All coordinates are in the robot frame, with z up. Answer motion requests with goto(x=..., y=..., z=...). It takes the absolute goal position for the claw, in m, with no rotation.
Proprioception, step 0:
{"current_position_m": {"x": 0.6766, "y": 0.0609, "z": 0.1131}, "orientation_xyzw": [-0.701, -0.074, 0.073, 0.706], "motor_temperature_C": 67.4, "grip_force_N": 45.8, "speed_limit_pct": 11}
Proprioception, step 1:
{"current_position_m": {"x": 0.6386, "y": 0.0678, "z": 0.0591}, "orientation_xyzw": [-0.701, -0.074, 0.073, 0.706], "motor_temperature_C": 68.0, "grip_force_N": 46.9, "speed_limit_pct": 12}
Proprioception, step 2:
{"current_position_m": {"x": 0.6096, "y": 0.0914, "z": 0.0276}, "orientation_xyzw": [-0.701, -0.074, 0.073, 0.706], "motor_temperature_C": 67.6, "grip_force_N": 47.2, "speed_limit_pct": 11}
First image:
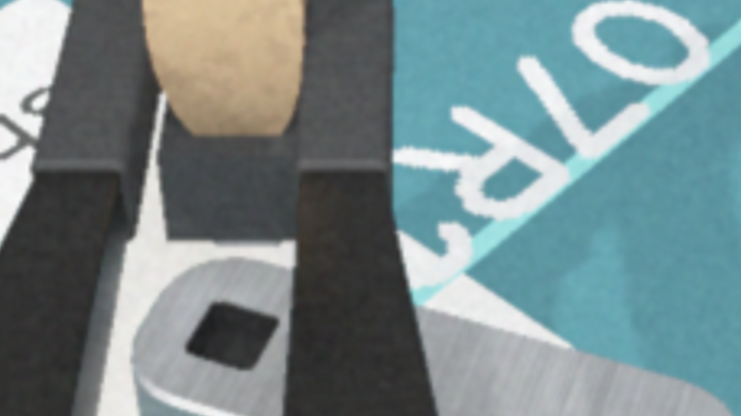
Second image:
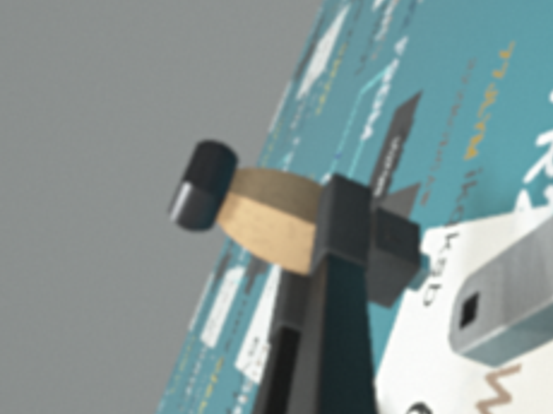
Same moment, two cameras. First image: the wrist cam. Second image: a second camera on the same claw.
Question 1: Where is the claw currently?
{"x": 0.6096, "y": 0.0914, "z": 0.0276}
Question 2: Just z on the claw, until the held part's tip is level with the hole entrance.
goto(x=0.6096, y=0.0914, z=0.0142)
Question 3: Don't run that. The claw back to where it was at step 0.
goto(x=0.6766, y=0.0609, z=0.1131)
